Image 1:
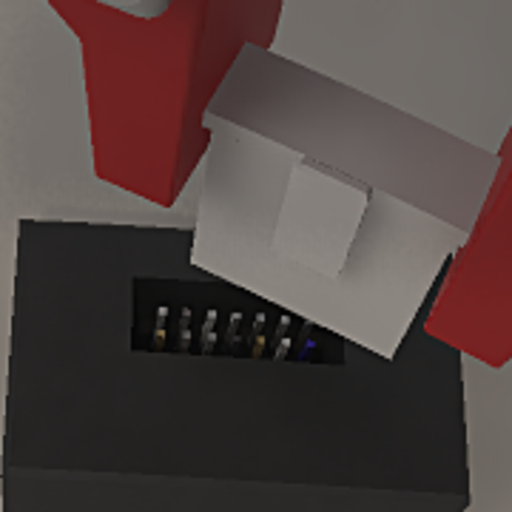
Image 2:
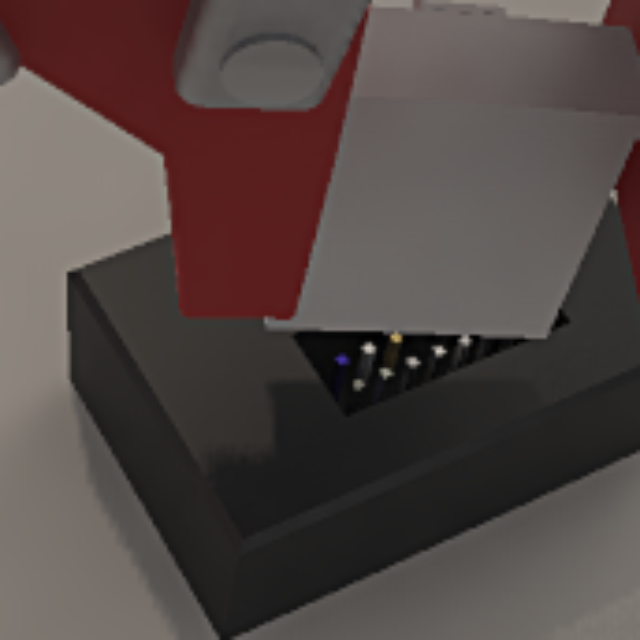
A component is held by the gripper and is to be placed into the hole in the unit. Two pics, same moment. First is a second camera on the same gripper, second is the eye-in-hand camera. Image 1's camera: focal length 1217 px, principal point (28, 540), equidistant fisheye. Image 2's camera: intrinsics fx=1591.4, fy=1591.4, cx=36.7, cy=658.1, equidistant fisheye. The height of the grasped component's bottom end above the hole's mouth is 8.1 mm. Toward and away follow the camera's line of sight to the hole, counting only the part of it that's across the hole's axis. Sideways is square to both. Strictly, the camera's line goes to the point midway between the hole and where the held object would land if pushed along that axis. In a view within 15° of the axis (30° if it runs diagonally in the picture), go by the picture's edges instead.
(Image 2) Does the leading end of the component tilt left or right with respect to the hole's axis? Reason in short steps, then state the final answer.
Leading end at (401, 293)
20 mm back along its center line: (461, 102)
If it were straight, that would be at (451, 104)
The difference has a component of 8.5 px right
At about 16.12 px/mm, that's 8.5 / 16.12 = 0.5 mm
Its top leans asin(0.5 / 20) = 1° that way, so its leading end points left
So: left
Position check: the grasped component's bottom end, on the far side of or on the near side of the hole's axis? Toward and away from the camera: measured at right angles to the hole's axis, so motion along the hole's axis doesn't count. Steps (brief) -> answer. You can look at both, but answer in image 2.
Image 2: leading end at (401, 293), hole at (434, 327)
Image 1: leading end at (305, 280), hole at (239, 320)
Let g be the gap along the axis, d the offset away from image 2's camera, and s the offset to the right in image 2
s ≈ -3.1 mm
In image 2 it looks 1.6 mm out along the axis: 0.61 g + 0.8 d + 0.02 s = 1.6
In image 1 it looks 5.7 mm out along the axis: 0.47 g - 0.78 d + 0.42 s = 5.7
Solving: g = 8.1 mm, d = -4.1 mm
So: near side
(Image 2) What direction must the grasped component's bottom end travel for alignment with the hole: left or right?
right
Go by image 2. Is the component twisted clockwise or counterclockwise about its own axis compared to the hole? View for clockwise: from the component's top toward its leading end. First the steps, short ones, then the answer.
Across its leading end, its midline runs from (261, 288) to (536, 299)
Matched to the hole, that would run from (279, 339) to (514, 252)
So it's rolled about 25° clockwise
So: clockwise
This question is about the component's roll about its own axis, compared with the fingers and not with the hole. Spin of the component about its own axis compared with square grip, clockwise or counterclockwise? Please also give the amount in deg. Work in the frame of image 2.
0 deg
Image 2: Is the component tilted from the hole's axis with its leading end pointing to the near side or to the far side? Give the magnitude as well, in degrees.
1 deg to the near side
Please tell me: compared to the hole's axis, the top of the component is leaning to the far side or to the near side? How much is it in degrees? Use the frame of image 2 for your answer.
1 deg to the far side
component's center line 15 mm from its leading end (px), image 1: (334, 195)
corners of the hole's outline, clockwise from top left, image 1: (133, 276), (341, 292), (345, 366), (130, 351)
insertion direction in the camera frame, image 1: [0.00, 0.27, 0.96]
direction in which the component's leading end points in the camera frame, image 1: [0.04, 0.28, 0.96]
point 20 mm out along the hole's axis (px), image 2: (486, 158)
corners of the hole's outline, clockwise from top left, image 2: (290, 334), (514, 247), (571, 322), (345, 417)
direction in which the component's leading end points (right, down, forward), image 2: [0.00, 0.41, 0.91]
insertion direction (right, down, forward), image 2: [0.03, 0.40, 0.92]
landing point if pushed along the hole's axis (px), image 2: (384, 356)
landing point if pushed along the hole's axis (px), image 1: (289, 318)
